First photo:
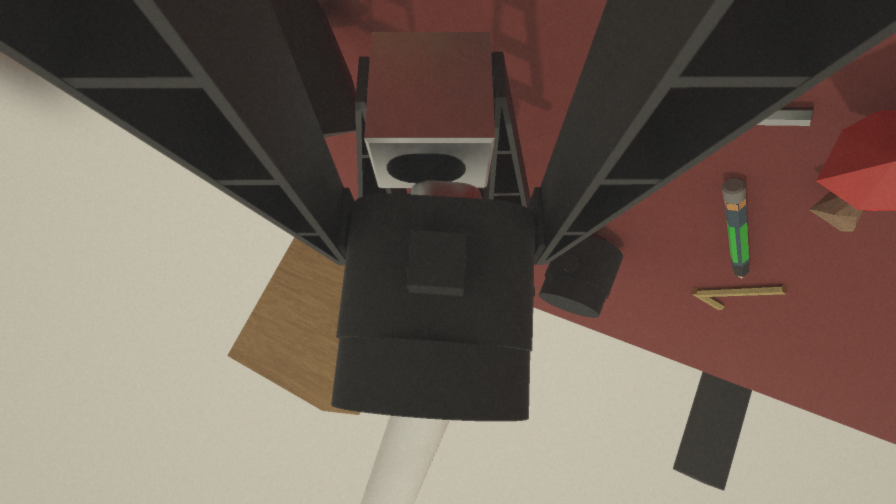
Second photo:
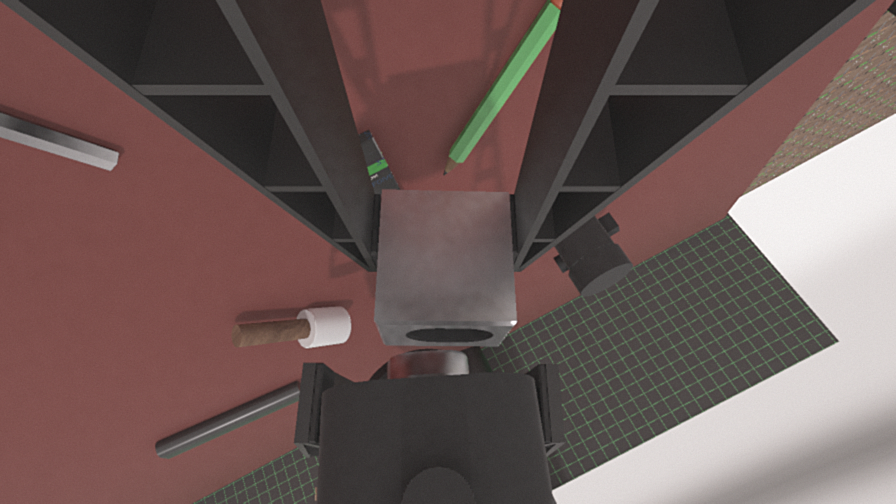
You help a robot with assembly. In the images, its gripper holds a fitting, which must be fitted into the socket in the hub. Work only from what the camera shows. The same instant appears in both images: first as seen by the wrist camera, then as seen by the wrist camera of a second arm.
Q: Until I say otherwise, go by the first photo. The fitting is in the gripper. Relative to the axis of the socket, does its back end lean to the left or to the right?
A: left

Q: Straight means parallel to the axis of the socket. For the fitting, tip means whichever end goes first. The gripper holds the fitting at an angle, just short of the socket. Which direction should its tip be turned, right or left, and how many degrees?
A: Left, 4 degrees

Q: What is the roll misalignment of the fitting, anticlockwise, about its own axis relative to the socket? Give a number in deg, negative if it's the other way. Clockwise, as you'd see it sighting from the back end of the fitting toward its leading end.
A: 0
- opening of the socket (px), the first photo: (426, 169)
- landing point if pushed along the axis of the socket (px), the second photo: (427, 334)
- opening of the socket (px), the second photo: (449, 335)
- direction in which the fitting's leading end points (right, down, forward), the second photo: [-0.08, -0.88, 0.47]
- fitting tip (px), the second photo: (427, 358)
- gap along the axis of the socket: 6.2 mm

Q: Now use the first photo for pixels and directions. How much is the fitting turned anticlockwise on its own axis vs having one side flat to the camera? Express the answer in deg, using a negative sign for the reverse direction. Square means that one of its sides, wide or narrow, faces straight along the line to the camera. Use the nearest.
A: 2
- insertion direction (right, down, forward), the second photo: [0.00, -0.92, 0.38]

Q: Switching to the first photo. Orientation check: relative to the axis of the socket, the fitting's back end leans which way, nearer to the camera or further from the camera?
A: further
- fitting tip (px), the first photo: (446, 190)
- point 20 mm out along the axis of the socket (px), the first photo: (425, 232)
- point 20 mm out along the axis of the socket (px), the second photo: (449, 415)
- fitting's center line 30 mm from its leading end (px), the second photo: (434, 489)
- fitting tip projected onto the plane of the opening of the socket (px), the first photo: (445, 171)

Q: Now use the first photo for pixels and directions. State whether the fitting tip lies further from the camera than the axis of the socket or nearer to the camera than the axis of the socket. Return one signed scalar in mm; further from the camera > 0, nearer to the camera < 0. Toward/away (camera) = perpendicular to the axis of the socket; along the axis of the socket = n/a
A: 1.3

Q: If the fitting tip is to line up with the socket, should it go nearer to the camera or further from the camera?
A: nearer
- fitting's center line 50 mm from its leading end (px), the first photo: (433, 367)
